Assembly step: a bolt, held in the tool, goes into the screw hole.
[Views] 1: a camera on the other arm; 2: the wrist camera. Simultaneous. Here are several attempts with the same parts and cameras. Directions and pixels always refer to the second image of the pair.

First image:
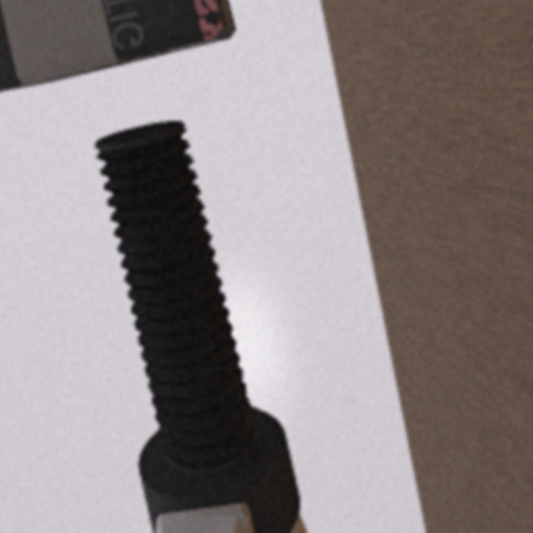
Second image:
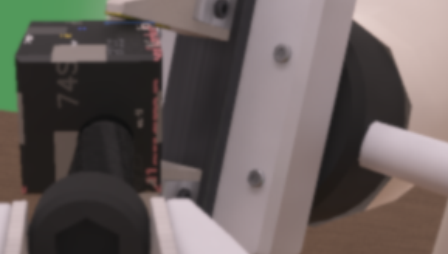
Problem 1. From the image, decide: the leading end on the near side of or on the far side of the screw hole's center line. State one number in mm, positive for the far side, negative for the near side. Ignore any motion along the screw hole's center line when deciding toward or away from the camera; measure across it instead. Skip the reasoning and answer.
-1.5
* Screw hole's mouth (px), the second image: (105, 142)
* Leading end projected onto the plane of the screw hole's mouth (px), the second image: (105, 135)
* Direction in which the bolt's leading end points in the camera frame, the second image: [0.06, -0.36, 0.93]

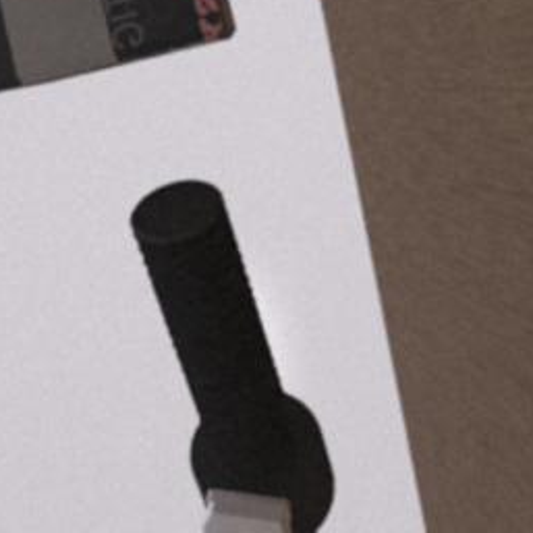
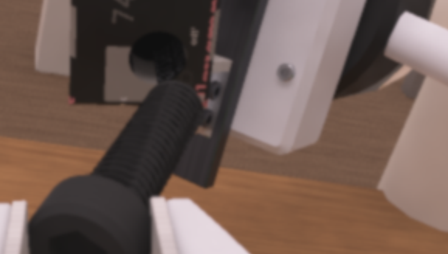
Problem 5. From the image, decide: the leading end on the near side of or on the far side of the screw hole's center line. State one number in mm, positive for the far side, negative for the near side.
1.6
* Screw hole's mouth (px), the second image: (157, 58)
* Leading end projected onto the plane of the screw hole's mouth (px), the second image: (167, 63)
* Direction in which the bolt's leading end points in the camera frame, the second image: [0.36, -0.55, 0.76]
